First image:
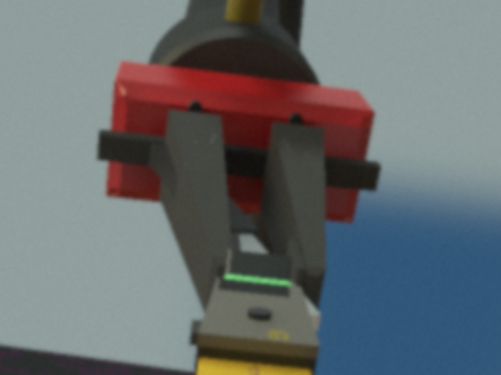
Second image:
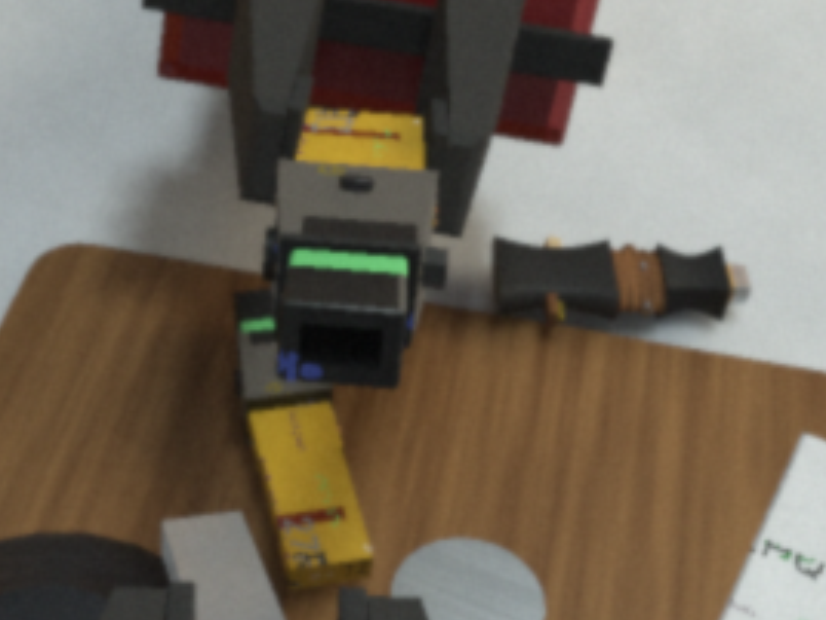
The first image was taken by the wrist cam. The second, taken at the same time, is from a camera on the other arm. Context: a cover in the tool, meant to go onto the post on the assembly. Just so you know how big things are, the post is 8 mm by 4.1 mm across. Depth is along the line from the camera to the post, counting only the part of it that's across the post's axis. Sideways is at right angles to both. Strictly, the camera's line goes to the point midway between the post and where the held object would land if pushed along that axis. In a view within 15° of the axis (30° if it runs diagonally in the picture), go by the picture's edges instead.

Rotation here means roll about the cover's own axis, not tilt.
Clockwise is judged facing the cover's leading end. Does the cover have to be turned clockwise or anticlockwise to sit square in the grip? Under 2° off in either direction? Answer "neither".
clockwise
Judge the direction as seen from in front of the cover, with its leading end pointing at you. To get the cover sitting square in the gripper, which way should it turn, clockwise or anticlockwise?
clockwise
